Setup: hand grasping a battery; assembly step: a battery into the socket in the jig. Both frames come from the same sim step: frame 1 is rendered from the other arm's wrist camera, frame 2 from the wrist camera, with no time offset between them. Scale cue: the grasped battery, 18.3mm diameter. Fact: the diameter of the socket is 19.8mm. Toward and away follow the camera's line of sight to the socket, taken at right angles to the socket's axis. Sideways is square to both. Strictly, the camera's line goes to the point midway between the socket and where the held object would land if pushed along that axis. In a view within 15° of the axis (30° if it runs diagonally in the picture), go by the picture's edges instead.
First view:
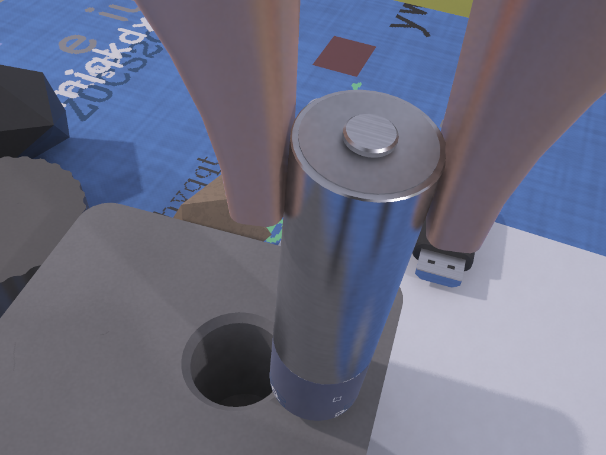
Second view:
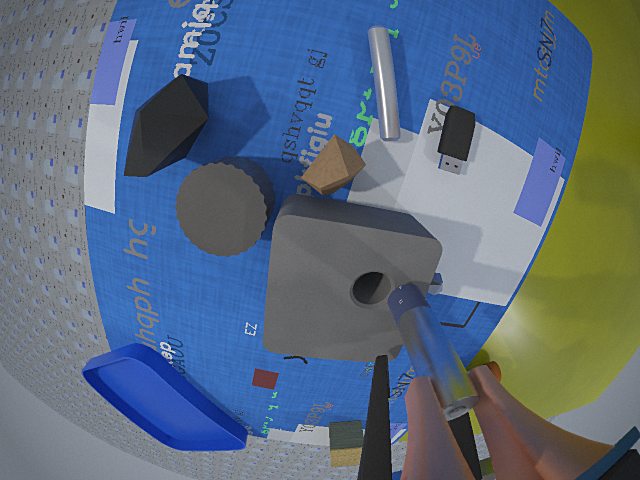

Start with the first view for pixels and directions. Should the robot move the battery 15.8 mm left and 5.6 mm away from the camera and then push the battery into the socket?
No. Tilt the battery's back end 2° left and 5° away from the camera, pivoting on its leading end. Then make that move, and push it straight in.
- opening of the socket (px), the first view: x=237, y=358
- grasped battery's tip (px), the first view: x=315, y=376
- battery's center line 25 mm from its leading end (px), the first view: x=329, y=313
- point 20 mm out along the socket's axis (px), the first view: x=233, y=302
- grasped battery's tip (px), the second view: x=404, y=297
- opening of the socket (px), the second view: x=372, y=290
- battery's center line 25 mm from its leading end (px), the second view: x=421, y=333
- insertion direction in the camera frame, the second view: [-0.02, -0.39, 0.92]
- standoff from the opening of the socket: 3.0 mm
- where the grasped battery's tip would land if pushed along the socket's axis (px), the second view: x=402, y=294
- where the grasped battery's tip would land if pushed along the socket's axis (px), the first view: x=314, y=383
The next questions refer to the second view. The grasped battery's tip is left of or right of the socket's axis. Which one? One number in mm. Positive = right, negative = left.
13.4
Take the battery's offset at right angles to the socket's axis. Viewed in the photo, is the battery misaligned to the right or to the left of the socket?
Right
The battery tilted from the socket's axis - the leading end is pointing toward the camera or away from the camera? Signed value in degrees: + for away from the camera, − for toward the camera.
-5
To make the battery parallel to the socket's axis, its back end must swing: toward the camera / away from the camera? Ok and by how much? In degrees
5° toward
